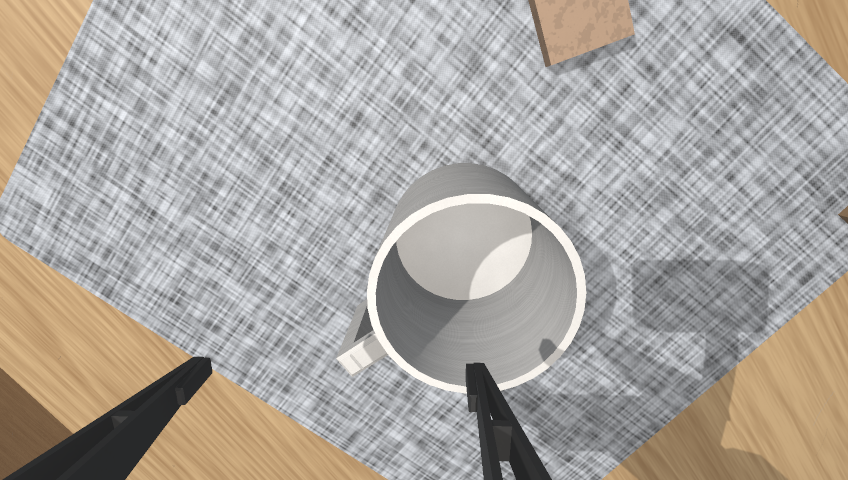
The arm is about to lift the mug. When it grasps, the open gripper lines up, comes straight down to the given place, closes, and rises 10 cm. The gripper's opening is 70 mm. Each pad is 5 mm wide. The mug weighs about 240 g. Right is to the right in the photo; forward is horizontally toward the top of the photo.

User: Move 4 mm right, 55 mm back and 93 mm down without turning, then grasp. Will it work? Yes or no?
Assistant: No
